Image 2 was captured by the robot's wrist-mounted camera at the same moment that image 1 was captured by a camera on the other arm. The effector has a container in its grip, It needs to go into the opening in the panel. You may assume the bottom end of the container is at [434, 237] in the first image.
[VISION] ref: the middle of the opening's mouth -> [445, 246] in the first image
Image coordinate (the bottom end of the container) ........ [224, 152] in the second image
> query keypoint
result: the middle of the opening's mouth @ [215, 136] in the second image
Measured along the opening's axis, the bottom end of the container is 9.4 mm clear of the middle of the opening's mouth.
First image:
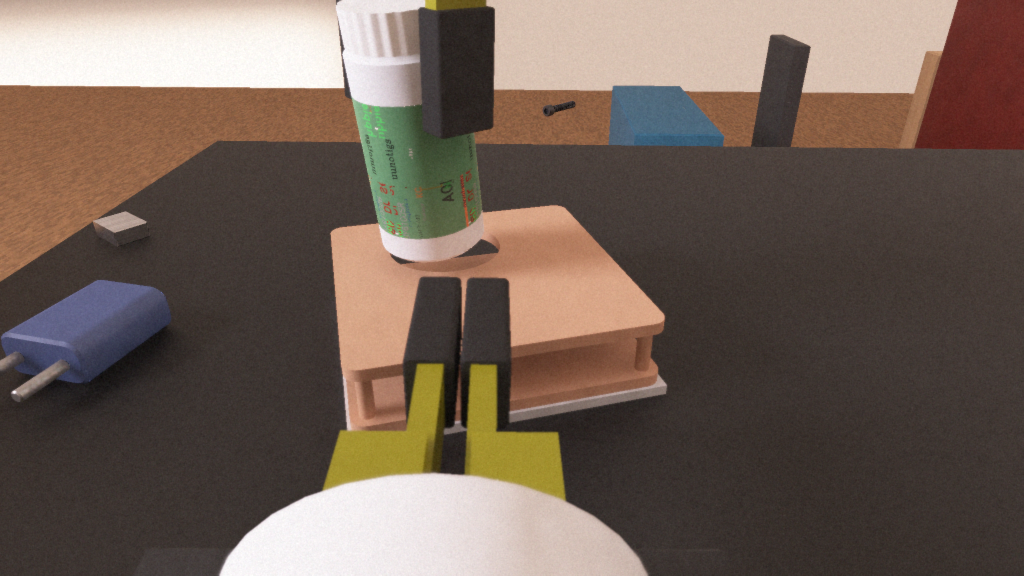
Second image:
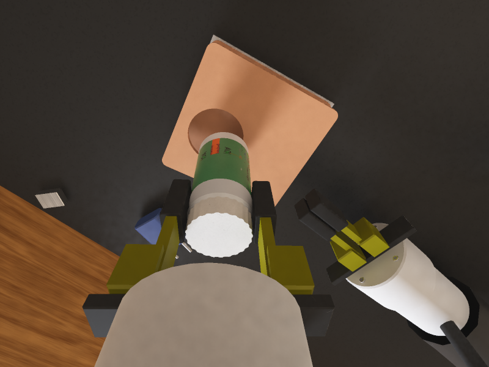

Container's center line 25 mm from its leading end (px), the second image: [222, 172]
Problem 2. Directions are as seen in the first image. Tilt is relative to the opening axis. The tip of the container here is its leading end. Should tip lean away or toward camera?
toward
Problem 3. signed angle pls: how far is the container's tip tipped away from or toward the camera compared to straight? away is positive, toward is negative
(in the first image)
+6°
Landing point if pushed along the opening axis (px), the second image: [225, 147]
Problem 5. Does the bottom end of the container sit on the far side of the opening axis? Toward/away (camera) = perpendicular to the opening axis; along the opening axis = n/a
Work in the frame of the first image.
No
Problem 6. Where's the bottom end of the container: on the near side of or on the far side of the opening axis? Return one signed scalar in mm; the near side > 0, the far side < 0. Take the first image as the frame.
11
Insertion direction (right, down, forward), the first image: [0.00, 0.88, 0.47]
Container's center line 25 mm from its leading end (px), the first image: [424, 176]
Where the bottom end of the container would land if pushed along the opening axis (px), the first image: [435, 260]
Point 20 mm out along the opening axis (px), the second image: [212, 146]
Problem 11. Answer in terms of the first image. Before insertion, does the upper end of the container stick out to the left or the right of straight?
left
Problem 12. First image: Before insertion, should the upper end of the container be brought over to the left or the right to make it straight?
right
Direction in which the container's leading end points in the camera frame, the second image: [-0.03, -0.62, 0.78]
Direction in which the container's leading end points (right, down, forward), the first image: [0.06, 0.82, 0.57]
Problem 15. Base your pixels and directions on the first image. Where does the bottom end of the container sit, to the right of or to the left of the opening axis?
Left
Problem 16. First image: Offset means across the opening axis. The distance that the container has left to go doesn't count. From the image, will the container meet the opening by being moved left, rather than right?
No
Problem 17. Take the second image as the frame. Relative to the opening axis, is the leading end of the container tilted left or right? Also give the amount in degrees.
4° left
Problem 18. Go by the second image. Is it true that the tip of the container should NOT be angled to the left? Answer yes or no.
yes
